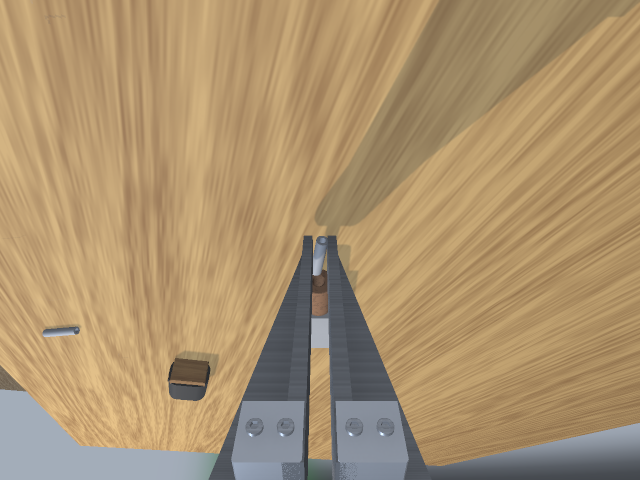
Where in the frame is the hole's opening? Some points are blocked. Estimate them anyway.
(318, 280)

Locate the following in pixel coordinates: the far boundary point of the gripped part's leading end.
(315, 266)

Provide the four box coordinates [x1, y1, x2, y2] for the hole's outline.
[312, 275, 324, 285]

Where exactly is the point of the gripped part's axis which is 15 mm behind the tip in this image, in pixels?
(319, 256)

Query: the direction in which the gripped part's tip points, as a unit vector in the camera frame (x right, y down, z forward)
[-0.12, 0.59, 0.80]

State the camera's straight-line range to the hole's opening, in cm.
22.9 cm

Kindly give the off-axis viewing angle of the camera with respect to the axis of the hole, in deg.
31

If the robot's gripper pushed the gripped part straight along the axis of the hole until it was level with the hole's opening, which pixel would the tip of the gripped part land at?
(316, 277)

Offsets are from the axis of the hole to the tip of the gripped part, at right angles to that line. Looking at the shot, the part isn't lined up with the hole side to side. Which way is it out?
Left

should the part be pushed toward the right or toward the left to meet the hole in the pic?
toward the right

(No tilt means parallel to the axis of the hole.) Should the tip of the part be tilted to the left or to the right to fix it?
The tip should be tilted to the right.

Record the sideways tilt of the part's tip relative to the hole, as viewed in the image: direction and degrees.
Left, 7°

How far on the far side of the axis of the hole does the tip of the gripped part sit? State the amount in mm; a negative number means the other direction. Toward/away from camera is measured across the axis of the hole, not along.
2.2

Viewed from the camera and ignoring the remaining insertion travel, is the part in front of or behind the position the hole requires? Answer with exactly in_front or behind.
behind

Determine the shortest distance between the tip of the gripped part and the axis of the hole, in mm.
2.5
